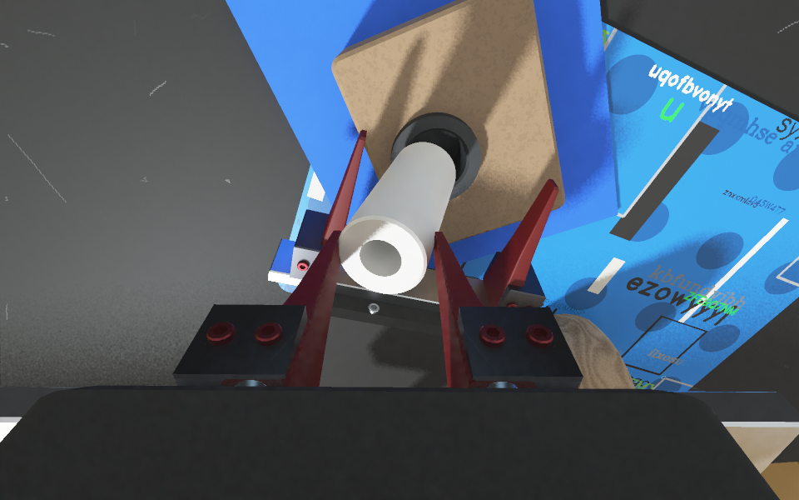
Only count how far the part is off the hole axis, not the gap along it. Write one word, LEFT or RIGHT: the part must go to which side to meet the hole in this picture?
RIGHT
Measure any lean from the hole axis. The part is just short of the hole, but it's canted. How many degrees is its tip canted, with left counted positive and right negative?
-15°
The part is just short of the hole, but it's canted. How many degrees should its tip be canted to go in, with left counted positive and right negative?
+15°
